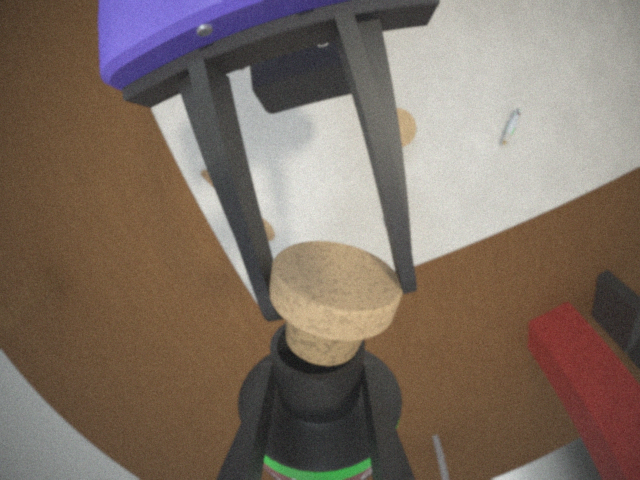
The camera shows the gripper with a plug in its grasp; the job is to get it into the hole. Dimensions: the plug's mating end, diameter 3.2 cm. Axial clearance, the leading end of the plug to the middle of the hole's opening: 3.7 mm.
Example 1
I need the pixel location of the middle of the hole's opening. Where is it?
(317, 343)
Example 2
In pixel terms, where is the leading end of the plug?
(322, 337)
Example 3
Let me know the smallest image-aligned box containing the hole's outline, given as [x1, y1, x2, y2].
[276, 318, 357, 373]
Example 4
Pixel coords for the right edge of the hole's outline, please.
(357, 341)
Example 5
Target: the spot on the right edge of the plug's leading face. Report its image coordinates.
(357, 341)
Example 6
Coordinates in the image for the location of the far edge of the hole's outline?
(316, 317)
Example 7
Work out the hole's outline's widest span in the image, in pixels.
81 px
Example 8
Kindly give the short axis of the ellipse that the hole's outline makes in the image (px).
56 px
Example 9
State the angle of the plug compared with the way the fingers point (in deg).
29 deg
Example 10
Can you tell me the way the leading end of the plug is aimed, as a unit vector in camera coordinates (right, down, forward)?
[-0.18, 0.89, 0.43]
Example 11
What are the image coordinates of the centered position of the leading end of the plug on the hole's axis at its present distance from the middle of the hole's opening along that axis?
(316, 336)
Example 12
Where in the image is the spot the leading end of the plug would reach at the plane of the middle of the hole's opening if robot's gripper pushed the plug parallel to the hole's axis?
(322, 344)
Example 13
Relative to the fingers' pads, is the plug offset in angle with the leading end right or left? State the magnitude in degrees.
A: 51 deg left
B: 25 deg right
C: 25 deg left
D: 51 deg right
C
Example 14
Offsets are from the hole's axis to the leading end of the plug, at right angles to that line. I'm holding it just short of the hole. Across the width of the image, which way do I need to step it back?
To the left.
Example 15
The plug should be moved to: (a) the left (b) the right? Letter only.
a
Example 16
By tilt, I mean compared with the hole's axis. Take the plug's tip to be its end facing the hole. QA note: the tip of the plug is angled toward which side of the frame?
Left
